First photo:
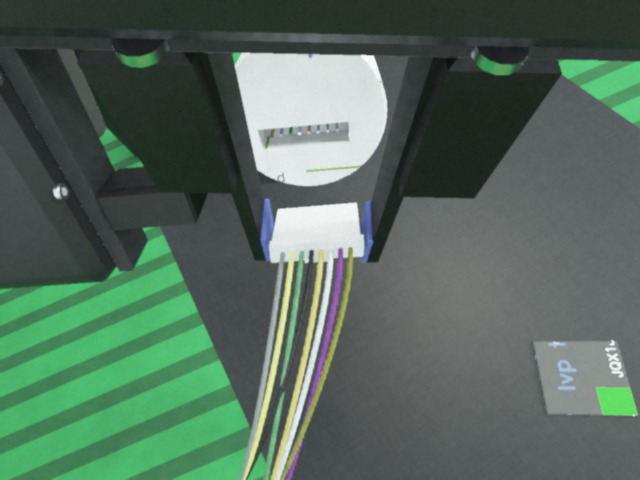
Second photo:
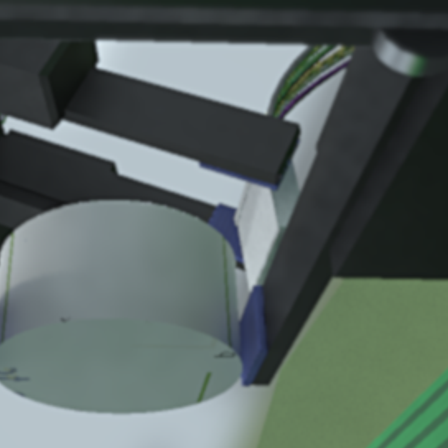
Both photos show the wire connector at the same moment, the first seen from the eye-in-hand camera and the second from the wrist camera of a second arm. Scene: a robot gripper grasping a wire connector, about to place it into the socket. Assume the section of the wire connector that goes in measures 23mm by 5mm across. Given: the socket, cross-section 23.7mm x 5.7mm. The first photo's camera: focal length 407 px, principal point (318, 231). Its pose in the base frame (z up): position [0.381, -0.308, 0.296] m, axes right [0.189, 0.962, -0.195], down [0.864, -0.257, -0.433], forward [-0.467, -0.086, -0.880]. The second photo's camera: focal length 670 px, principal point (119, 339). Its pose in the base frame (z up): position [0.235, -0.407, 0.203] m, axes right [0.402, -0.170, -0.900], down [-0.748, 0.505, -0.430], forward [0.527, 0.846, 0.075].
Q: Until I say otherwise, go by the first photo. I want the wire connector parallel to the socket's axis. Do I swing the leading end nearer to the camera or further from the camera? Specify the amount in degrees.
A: 5.1 deg nearer
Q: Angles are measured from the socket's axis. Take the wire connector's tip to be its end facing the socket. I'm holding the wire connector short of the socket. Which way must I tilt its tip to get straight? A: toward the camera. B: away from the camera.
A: A
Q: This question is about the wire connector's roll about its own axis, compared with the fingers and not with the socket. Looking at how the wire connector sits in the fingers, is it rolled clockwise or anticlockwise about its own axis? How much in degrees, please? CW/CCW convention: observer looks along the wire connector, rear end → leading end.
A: 7.1 deg anticlockwise
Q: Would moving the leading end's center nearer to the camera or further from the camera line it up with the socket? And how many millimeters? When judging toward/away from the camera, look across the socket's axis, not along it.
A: 23.5 mm nearer
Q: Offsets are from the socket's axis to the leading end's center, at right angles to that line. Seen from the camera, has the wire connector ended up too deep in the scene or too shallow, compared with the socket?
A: Too deep
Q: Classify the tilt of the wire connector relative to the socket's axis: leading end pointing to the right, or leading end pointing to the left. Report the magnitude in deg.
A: 0.9 deg right
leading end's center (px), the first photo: (318, 212)
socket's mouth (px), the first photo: (304, 135)
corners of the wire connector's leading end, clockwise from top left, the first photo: (278, 208), (356, 202), (357, 217), (280, 223)
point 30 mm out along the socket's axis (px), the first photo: (298, 201)
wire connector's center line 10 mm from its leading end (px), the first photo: (317, 232)
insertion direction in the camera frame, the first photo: [0.01, -0.63, 0.77]
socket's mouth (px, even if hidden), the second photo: (144, 267)
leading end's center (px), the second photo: (276, 263)
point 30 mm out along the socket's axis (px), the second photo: (144, 135)
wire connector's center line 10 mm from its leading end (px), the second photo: (267, 217)
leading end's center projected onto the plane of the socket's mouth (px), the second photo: (277, 273)
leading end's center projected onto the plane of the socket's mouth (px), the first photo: (318, 208)
